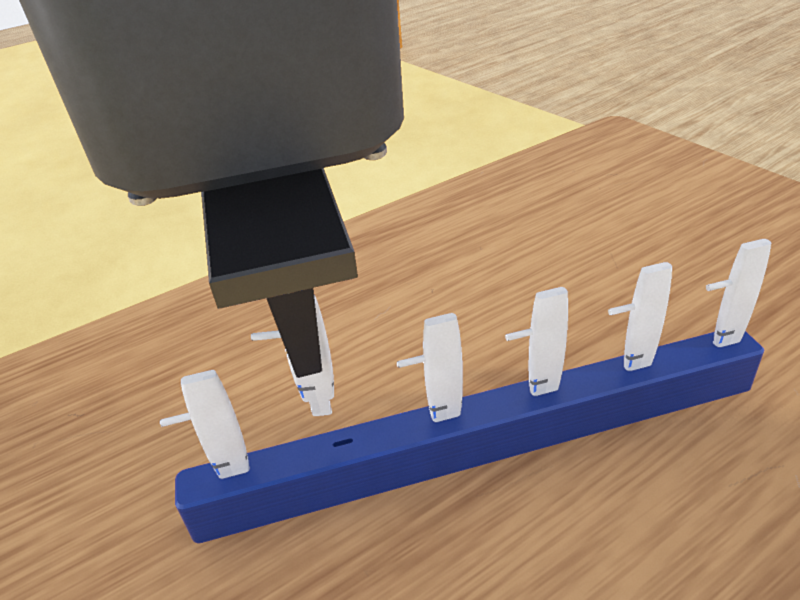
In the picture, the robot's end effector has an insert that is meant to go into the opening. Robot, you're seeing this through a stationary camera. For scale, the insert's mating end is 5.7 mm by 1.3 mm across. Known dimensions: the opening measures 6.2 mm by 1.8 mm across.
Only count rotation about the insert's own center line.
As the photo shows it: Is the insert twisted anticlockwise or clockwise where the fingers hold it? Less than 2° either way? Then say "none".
Clockwise
